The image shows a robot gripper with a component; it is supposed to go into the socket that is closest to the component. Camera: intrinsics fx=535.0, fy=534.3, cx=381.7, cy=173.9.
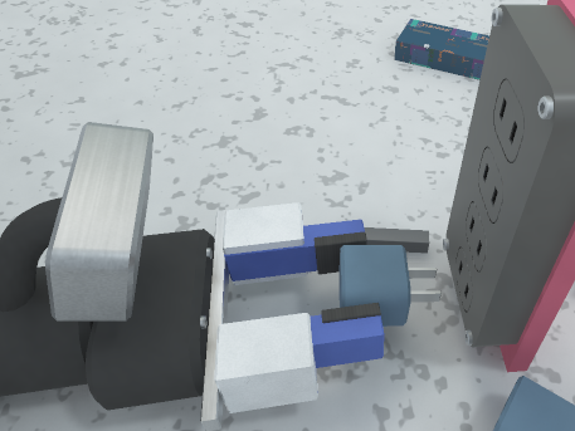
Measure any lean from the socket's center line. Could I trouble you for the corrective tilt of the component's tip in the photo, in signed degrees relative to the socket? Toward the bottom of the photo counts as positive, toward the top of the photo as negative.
-3°
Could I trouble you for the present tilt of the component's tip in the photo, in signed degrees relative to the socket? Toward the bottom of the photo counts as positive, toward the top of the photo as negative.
+3°
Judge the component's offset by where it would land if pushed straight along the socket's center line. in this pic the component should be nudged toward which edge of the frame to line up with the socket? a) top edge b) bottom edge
a
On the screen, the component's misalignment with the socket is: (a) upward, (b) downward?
(b) downward
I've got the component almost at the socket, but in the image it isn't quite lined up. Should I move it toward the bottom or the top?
top
